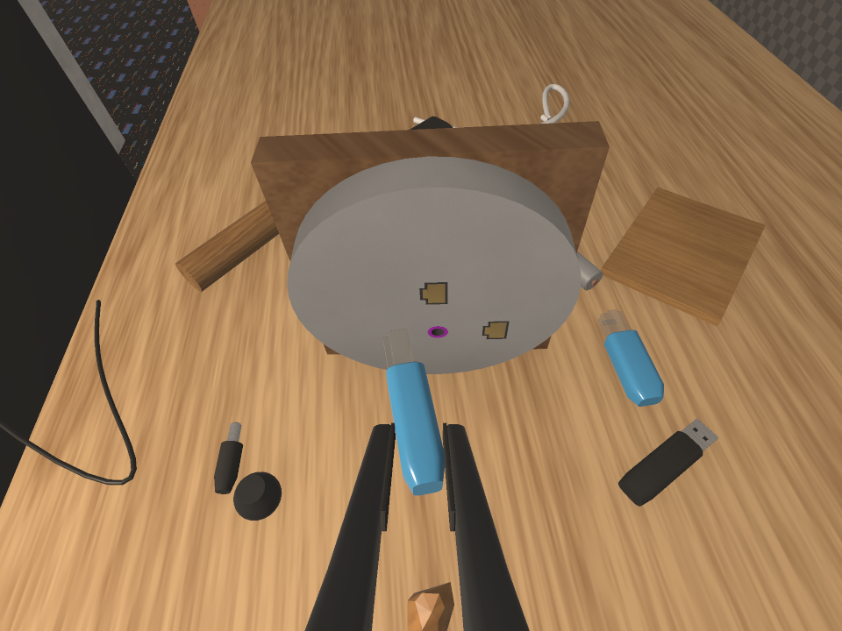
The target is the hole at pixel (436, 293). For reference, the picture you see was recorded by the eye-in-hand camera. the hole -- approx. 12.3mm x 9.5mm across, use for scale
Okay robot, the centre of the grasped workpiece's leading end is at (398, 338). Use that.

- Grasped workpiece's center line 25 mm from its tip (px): (410, 400)
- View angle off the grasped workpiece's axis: 57°
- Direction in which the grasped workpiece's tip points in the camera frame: [-0.19, -0.79, 0.58]
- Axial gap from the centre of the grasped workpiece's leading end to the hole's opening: 2.93 cm
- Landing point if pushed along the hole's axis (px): (400, 277)
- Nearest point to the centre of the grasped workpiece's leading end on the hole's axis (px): (437, 353)
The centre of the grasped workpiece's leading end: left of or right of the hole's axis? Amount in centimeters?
1.46 cm left
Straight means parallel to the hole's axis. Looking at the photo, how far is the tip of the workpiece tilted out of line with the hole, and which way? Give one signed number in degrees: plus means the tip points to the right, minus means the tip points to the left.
-11°
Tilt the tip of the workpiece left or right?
Right
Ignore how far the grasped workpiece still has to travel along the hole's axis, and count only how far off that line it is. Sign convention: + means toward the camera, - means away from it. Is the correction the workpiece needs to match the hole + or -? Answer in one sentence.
The correction is -.
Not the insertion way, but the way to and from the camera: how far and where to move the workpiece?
10.2 mm farther from the camera
